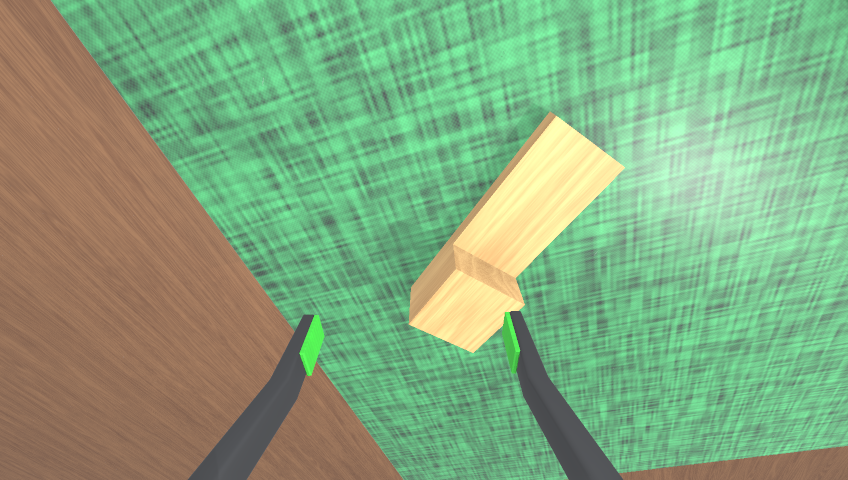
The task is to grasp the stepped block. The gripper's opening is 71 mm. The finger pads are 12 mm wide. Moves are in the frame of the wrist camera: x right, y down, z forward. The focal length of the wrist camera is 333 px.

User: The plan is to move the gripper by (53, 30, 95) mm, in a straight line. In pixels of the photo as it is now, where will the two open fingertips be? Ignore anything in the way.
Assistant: (442, 333) and (548, 332)

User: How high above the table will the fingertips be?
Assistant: 23 mm

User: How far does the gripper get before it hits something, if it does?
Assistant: About 94 mm
